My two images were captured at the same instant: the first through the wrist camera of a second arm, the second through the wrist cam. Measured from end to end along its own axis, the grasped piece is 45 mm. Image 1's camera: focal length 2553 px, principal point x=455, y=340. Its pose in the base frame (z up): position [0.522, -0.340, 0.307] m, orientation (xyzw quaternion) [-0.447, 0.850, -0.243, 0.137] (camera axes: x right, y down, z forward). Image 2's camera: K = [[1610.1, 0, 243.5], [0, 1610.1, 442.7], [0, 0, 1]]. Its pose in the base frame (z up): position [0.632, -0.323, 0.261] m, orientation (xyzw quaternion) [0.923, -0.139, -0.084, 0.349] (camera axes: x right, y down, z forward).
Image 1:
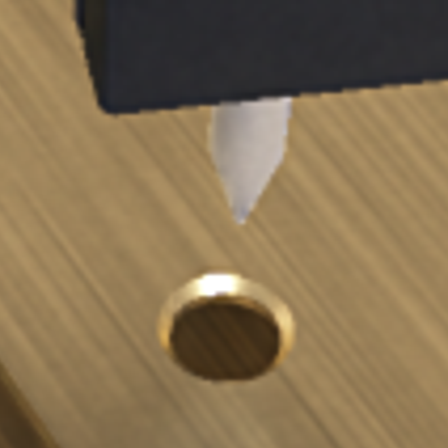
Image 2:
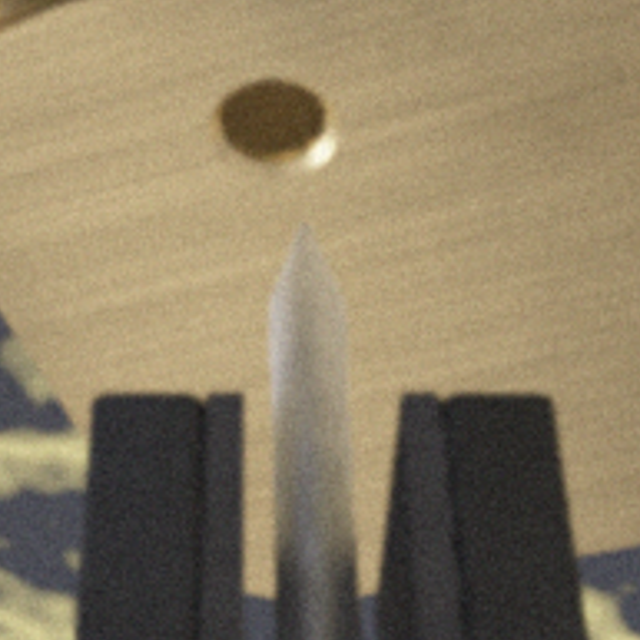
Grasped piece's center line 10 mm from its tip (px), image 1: x=249, y=116
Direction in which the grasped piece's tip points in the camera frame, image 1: [-0.13, 0.61, 0.78]

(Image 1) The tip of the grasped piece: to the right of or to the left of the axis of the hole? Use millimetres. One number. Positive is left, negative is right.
-0.1

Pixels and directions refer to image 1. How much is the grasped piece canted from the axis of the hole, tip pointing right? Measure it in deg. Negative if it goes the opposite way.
0
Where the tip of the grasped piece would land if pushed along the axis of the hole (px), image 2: x=302, y=138
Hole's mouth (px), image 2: x=273, y=130
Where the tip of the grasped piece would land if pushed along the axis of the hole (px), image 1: x=230, y=304
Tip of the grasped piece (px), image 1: x=239, y=219
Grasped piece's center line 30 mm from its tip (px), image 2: x=317, y=599
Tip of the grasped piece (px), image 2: x=304, y=226

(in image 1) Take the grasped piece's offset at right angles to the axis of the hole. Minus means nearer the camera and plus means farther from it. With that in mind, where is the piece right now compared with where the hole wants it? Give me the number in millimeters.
+2.2 mm

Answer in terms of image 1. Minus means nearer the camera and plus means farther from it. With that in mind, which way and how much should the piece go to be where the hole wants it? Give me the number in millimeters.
-2.2 mm
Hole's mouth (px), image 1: x=226, y=328
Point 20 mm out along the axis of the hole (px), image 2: x=277, y=340
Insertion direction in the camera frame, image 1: [-0.13, 0.61, 0.78]
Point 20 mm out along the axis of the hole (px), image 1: x=246, y=130

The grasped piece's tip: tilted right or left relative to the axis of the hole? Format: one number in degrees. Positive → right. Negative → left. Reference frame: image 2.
0
